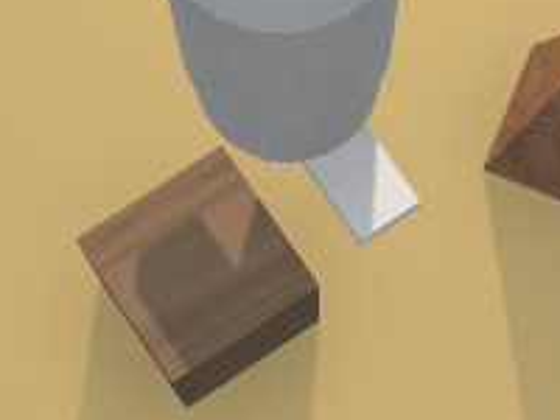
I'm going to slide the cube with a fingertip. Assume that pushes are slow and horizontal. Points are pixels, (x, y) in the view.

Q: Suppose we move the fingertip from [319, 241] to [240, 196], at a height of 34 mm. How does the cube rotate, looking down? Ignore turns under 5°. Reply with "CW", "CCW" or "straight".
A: CCW
